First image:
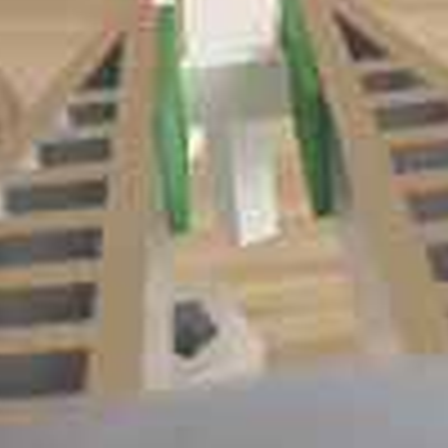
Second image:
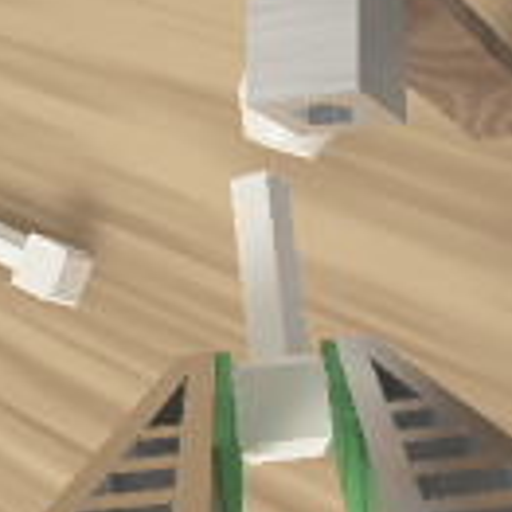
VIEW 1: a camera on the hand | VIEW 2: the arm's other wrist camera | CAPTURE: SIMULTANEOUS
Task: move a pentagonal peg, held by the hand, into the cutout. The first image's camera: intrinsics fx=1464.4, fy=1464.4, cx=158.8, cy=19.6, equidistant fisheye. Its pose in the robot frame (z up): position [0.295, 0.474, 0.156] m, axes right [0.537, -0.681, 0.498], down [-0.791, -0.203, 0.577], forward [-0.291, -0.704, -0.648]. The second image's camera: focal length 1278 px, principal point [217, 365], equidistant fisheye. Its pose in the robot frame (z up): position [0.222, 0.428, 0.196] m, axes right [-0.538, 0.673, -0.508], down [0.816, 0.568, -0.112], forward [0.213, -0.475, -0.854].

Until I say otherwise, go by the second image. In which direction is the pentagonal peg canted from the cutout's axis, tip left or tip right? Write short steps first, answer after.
Tip at [255, 179]
30 mm back along its center line: [284, 428]
If it were straight, that would be at [250, 431]
The difference has a component of 34.0 px right
At about 8.69 px/mm, that's 34.0 / 8.69 = 3.9 mm
Its rear end leans asin(3.9 / 30) = 7° that way, so its tip points left
=> Left
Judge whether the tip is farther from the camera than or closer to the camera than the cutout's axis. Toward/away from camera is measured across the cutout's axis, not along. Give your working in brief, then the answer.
The second image: tip at [255, 179], cutout at [327, 114]
The first image: tip at [248, 223], cutout at [181, 328]
Let g be the gap along the axis, d the offset away from the second image's camera, and s the offset to the right in the second image
s ≈ -8.1 mm
In the second image it looks 7.8 mm out along the axis: 0.95 g + 0.31 d + 0.01 s = 7.8
In the first image it looks 12.3 mm out along the axis: 0.6 g + 0.79 d - 0.07 s = 12.3
Solving: g = 4.6 mm, d = 11.4 mm
=> Farther
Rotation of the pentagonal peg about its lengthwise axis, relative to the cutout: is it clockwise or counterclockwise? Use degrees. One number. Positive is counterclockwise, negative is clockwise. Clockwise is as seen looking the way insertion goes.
-27
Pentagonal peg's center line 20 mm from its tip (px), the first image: [237, 107]
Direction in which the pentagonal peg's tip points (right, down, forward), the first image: [0.11, 0.71, 0.70]
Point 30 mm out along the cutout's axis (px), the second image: [323, 382]
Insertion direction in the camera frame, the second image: [0.03, -0.99, 0.11]
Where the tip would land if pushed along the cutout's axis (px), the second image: [256, 141]
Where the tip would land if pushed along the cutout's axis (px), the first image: [246, 249]
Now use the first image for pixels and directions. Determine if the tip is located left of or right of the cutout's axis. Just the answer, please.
Right
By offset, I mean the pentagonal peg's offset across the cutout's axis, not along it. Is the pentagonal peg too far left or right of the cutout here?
right
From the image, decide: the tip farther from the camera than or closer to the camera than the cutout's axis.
Farther
